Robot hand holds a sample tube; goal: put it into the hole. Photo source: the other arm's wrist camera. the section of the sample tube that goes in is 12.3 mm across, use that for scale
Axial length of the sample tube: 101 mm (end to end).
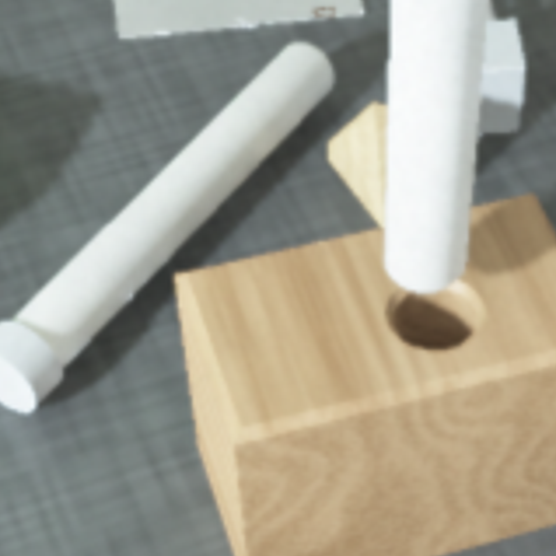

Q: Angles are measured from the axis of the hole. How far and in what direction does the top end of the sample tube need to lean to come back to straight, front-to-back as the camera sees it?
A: 1.9° away from the camera
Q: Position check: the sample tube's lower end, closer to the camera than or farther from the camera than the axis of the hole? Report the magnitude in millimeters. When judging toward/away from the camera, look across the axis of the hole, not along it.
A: 3.7 mm farther
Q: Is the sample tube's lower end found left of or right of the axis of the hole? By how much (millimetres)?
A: 1.8 mm left
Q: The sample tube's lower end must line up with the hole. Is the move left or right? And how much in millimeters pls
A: 1.8 mm right
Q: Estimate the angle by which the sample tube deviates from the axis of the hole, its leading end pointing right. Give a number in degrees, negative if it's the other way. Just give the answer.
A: -0.8
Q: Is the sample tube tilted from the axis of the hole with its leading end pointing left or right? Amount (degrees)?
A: 0.8° left
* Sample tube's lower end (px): (425, 264)
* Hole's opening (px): (435, 313)
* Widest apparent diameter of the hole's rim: 84 px
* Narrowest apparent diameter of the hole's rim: 63 px
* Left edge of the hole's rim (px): (393, 311)
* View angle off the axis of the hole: 42.0°
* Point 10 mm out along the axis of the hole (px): (437, 268)
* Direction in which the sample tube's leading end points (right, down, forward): [-0.03, 0.55, 0.84]
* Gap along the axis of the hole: 6.7 mm
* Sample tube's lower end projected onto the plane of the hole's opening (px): (424, 294)
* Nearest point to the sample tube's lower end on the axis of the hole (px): (436, 283)
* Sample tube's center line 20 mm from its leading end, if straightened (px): (429, 167)
